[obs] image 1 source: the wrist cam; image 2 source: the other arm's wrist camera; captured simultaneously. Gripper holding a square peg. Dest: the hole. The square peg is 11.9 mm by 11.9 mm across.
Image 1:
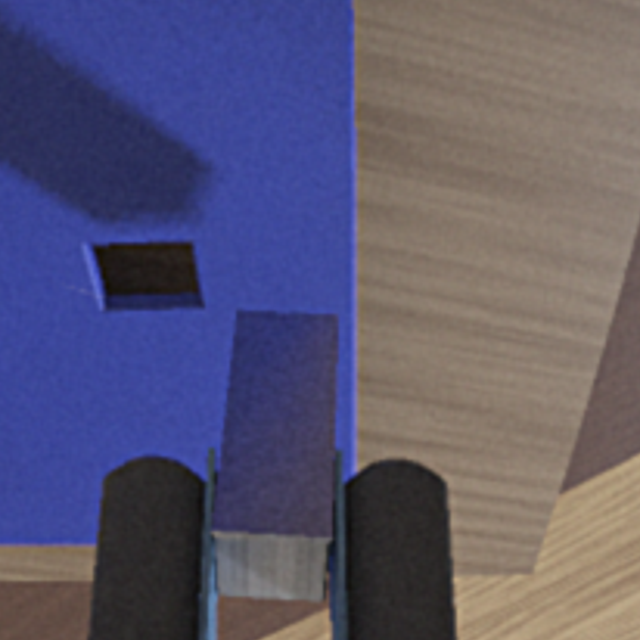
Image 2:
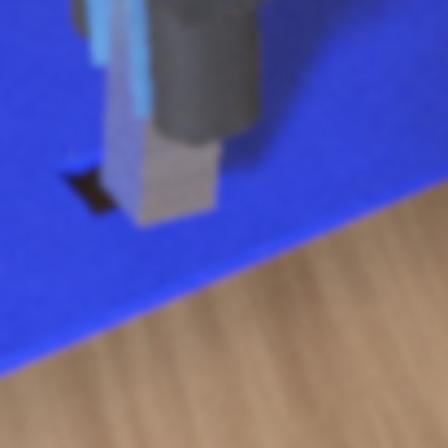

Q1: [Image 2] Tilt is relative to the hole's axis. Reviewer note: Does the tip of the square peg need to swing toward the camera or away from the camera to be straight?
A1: The tip needs to swing 6° away from the camera.
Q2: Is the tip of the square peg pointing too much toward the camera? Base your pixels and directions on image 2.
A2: Yes
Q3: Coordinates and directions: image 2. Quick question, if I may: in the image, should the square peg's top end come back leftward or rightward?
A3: It should come back 6° leftward.
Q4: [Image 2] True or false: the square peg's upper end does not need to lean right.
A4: true
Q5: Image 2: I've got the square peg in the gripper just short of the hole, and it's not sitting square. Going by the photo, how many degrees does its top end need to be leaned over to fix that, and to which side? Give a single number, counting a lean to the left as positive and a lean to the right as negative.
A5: 6°
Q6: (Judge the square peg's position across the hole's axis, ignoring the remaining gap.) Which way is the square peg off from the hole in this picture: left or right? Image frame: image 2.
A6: right
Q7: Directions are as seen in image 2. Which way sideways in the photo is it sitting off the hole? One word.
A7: right
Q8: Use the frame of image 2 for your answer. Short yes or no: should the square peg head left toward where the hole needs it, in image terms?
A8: Yes
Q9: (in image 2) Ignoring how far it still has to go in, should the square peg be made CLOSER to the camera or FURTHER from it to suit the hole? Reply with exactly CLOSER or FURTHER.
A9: FURTHER
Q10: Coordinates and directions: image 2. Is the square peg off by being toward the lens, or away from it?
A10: Toward the lens, 16.5 mm.
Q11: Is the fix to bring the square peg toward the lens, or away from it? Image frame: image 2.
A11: Away from the lens, 16.5 mm.
